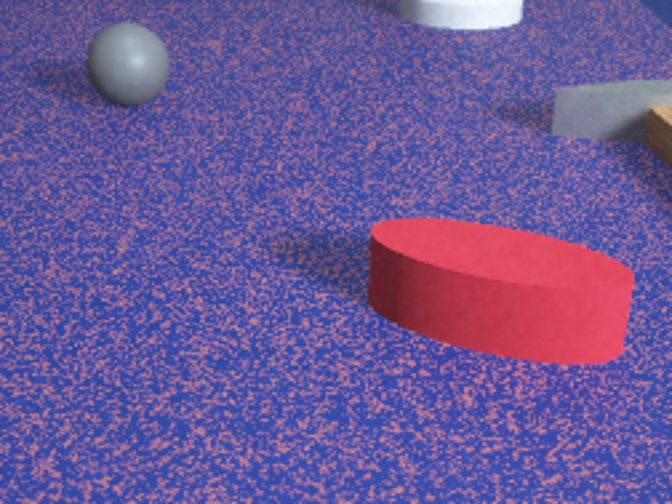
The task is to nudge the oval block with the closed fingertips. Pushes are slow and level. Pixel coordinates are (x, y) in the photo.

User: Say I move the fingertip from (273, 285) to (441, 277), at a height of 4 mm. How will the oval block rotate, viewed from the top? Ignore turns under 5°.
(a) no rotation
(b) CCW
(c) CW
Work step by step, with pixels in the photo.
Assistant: In the photo, it goes mostly right.
The center of mass is at (492, 287). Projected to the push's height, it's at (490, 310).
The push's line passes above the center of mass.
Pushing right, above the center of mass, turns it clockwise.
Answer: c
